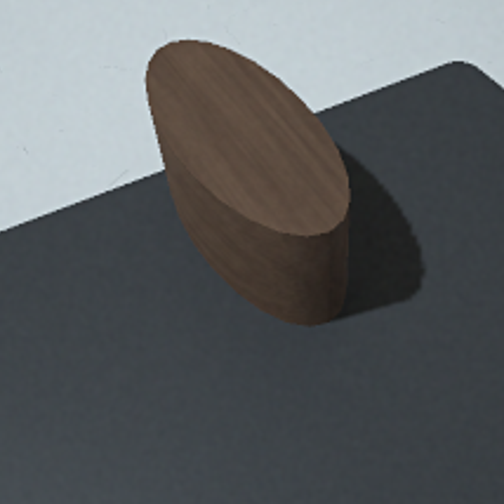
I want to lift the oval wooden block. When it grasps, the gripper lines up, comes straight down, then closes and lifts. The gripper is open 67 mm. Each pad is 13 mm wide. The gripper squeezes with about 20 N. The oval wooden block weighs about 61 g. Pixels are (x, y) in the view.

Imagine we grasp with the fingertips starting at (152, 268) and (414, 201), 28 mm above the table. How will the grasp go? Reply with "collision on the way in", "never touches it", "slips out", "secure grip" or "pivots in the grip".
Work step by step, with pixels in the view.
Way in: clear.
The fingers overlap it by 9 mm from their tips.
Width at the pads: 29 mm
Once gripped, the pads press on it about 20° from head-on.
Weight: about 61 g
Center of mass: (245, 174), 34 mm horizontally from the middle of where it's gripped
The pads can hold that.
Answer: secure grip
